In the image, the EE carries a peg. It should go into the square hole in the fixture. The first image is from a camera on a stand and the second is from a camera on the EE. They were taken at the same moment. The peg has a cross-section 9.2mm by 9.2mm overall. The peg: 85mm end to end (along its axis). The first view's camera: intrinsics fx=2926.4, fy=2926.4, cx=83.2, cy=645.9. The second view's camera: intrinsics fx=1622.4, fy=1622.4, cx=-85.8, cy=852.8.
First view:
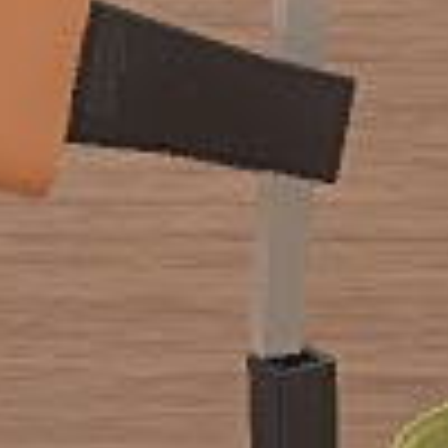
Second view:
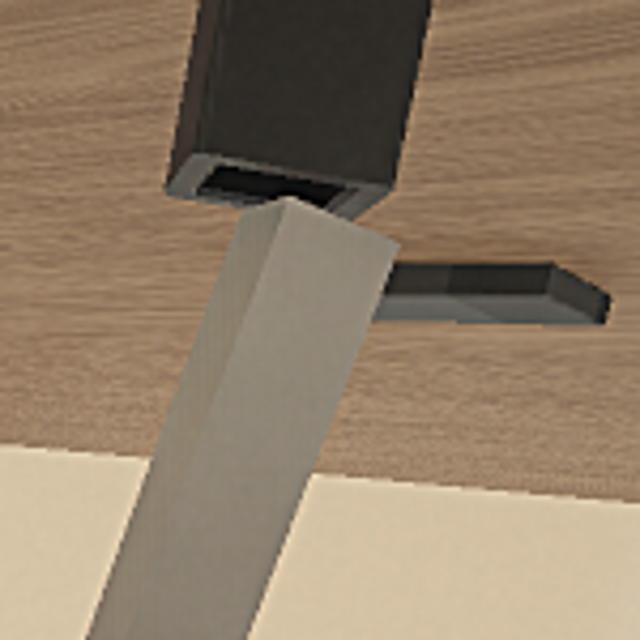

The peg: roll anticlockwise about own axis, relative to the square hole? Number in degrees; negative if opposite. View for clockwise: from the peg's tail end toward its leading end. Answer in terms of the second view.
-11
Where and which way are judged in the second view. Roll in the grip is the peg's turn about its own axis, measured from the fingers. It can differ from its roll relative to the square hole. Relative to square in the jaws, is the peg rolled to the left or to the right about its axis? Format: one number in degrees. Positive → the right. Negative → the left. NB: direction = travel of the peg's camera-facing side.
11
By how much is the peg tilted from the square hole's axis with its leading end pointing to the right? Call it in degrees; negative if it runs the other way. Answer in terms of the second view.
10
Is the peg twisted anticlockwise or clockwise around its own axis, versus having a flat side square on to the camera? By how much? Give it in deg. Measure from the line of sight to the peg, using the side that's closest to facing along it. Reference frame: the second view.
Clockwise, 20°
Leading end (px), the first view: x=274, y=345
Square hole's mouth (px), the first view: x=291, y=357
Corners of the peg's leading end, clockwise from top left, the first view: x=247, y=337, x=286, y=333, x=300, y=353, x=260, y=357
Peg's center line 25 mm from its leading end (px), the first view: x=282, y=241
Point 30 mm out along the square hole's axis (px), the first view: x=287, y=225
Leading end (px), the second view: x=319, y=226
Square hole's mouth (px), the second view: x=272, y=192
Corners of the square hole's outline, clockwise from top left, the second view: x=221, y=166, x=352, y=189, x=319, y=215, x=199, y=194
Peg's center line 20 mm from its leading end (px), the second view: x=220, y=488
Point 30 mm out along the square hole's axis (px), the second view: x=194, y=591
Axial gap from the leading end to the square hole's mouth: 2.3 mm
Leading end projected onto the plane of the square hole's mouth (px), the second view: x=326, y=193
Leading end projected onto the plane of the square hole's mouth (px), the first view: x=274, y=355
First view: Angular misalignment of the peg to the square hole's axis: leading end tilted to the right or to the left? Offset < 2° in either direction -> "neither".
Left
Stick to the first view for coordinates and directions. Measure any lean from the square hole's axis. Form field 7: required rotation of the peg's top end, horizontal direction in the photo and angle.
Left, 6°
